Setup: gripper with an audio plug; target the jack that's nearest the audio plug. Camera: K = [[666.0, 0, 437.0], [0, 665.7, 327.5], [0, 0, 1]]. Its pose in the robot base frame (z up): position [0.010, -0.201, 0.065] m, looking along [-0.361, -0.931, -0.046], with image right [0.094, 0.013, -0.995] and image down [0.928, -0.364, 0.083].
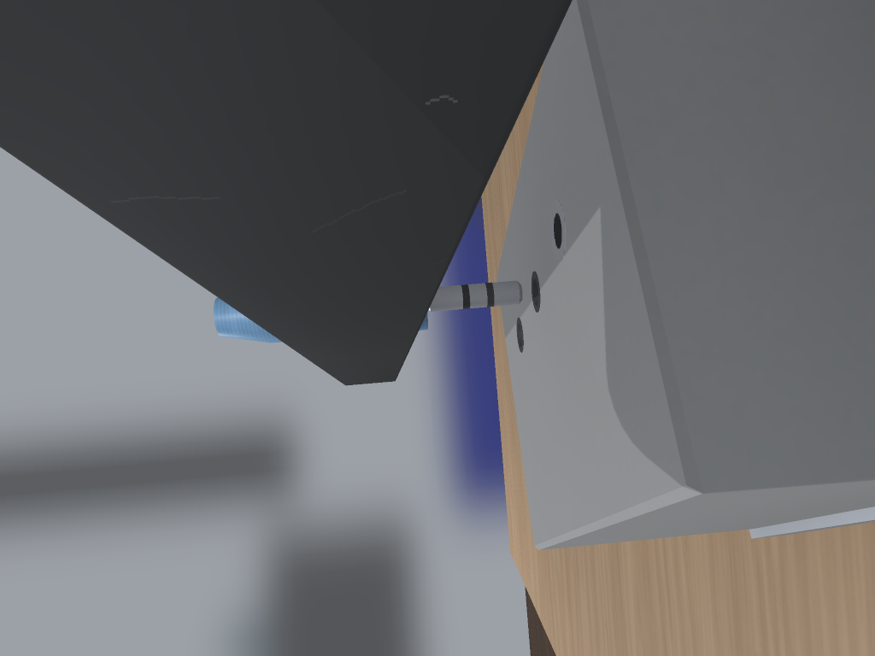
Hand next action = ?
It's lined up and straight, so push it straight in.
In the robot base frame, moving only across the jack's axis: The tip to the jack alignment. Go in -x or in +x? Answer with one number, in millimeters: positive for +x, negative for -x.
0
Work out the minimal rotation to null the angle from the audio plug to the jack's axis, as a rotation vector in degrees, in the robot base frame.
[0, 0, 0]
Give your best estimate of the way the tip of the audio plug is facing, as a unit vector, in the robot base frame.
[0.00, 0.00, -1.00]
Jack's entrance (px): (535, 291)
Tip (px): (521, 292)
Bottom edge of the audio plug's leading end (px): (521, 300)
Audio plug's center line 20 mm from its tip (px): (384, 303)
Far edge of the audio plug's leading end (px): (519, 292)
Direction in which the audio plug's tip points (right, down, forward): [1.00, -0.08, 0.05]
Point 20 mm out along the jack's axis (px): (398, 302)
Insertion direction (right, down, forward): [1.00, -0.08, 0.05]
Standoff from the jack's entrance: 2 mm
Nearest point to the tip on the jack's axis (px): (521, 293)
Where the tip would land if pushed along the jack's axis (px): (535, 290)
